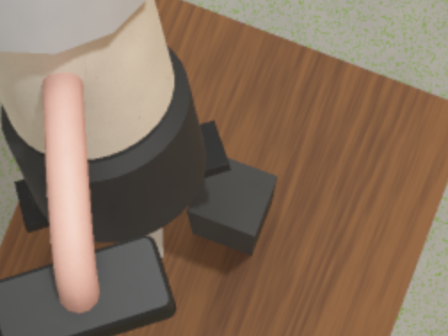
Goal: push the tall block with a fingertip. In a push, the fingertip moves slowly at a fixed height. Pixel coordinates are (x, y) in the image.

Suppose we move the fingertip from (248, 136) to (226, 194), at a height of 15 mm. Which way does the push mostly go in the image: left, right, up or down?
down

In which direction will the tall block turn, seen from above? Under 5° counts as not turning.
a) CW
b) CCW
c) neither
b
